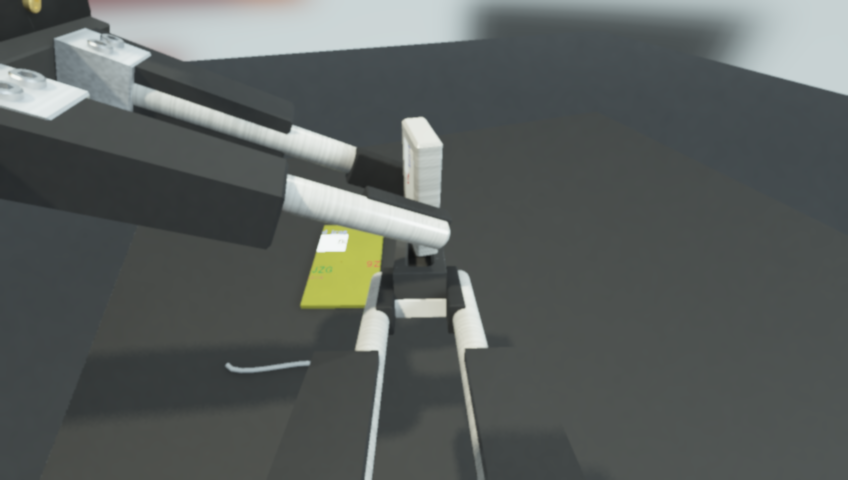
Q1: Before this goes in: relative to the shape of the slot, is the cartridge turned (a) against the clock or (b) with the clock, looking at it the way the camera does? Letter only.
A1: a
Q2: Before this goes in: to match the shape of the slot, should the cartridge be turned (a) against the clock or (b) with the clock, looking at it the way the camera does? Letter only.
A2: b
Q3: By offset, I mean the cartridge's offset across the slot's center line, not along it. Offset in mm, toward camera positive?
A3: 3.4 mm
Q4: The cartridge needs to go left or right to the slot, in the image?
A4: Left
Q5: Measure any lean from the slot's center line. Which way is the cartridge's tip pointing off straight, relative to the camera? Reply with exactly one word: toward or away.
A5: away
